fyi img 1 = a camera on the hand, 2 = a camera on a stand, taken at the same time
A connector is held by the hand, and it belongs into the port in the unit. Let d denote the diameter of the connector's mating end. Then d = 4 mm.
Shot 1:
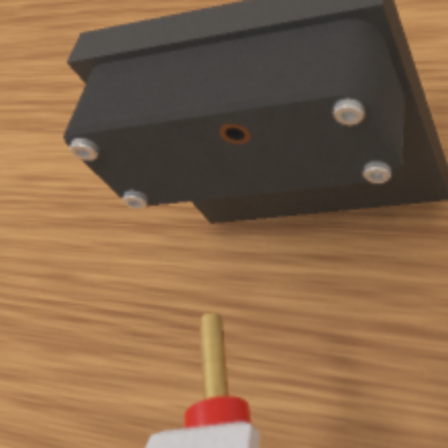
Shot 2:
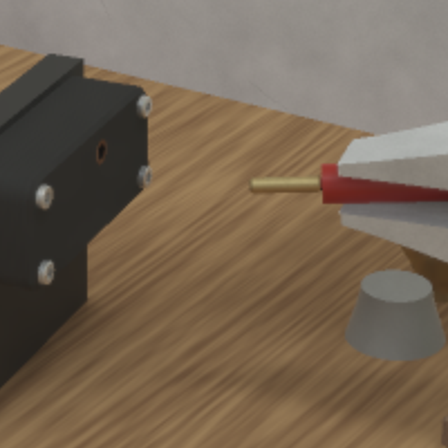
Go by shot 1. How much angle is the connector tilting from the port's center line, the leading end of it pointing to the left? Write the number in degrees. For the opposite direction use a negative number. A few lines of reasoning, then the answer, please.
Leading end at [210, 316]
10 mm back along its center line: [214, 367]
If it were straight, that would be at [198, 372]
The difference has a component of 14.1 px to the right
At about 6.02 px/mm, that's 14.1 / 6.02 = 2.3 mm
Its rear end leans asin(2.3 / 10) = 13° that way, so its leading end points to the left
=> 13

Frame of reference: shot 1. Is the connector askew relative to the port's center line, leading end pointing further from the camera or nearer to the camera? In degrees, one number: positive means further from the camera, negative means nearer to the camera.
14

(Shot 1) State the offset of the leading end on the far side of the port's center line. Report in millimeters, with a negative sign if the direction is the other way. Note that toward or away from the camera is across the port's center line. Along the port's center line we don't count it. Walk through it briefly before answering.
Shot 1: leading end at [210, 316], port at [235, 133]
Shot 2: leading end at [249, 185], port at [101, 151]
Let g be the gap along the axis, d the offset away from shot 1's camera, and s the offset to the right in shot 1
s ≈ 3.4 mm
In shot 1 it looks 32.7 mm out along the axis: 0.8 g + 0.6 d - 0.01 s = 32.7
In shot 2 it looks 1.9 mm across the axis (down is positive): 0.99 d + 0.12 s = 1.9
Solving: g = 39.8 mm, d = 1.5 mm
=> 1.5
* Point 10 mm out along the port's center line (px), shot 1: [225, 172]
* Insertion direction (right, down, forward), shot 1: [0.07, -0.80, 0.59]
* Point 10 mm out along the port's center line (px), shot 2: [136, 158]
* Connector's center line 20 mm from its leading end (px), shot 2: [330, 183]
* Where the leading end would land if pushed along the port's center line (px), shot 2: [104, 159]
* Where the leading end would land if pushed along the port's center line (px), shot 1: [250, 141]

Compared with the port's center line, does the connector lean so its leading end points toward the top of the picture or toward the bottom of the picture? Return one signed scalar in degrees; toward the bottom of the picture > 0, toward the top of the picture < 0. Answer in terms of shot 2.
12

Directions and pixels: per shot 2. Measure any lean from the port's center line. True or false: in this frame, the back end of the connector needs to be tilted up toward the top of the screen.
False
